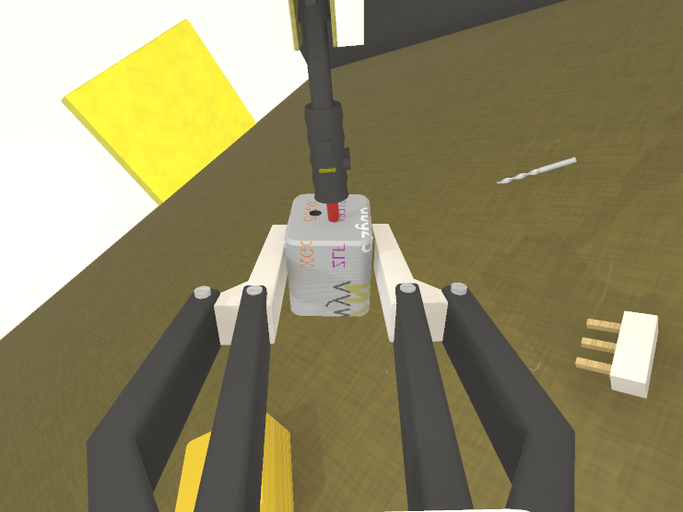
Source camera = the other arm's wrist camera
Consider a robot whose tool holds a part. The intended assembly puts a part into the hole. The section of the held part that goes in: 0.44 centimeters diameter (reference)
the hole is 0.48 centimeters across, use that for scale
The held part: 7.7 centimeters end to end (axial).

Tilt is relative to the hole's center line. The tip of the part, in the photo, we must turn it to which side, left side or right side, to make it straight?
left
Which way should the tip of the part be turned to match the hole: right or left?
Left
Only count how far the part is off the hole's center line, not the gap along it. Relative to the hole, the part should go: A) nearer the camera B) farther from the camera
B
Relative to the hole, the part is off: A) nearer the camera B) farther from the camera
A
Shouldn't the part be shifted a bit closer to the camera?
No
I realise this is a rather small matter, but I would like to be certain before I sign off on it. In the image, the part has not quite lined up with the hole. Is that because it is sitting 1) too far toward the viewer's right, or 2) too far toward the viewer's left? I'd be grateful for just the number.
1
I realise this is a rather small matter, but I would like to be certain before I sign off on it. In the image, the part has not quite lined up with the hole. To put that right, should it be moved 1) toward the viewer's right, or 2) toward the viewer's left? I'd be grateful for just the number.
2
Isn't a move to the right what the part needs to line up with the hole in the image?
No
